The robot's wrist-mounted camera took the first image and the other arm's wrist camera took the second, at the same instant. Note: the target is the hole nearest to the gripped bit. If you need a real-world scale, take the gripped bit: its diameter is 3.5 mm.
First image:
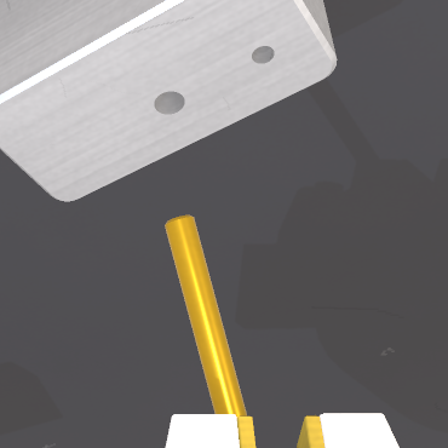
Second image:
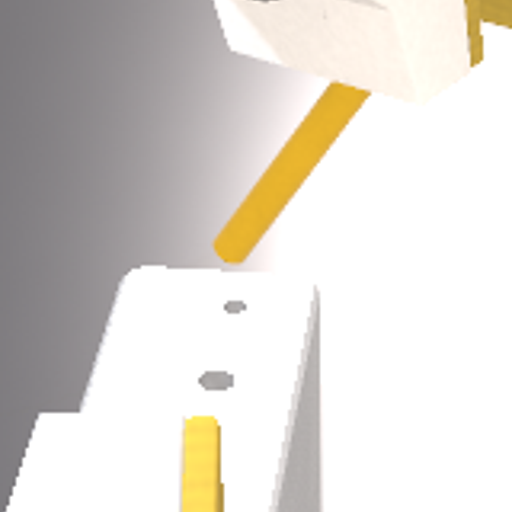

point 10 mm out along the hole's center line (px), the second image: (213, 297)
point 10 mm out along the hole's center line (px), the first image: (176, 164)
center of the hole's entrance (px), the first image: (169, 103)
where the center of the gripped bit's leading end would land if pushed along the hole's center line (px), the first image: (167, 116)
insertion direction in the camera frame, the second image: [0.01, 0.80, 0.60]
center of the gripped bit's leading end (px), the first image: (178, 218)

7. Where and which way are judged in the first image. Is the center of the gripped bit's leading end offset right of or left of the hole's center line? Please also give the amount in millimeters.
0.4 mm left
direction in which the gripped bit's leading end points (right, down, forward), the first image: [-0.25, -0.97, 0.03]

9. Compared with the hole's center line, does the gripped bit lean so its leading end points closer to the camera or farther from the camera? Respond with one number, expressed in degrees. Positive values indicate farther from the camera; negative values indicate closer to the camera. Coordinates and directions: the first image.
-30

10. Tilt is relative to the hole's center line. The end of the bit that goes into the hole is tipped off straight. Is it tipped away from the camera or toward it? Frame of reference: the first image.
toward
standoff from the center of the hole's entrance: 16.2 mm
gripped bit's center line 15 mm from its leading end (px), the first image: (212, 344)
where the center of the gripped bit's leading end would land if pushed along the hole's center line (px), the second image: (232, 390)
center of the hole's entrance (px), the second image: (216, 380)

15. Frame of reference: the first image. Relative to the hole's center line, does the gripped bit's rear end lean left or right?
right

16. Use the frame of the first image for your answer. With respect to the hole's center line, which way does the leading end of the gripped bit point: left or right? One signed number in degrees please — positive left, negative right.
9

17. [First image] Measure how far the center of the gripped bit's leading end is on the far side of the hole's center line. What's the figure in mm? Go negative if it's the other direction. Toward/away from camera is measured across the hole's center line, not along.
2.2

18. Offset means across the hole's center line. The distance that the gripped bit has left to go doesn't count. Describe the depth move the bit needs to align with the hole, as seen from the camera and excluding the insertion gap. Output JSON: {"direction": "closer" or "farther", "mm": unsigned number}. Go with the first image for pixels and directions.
{"direction": "closer", "mm": 2.2}
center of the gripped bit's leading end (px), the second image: (227, 252)
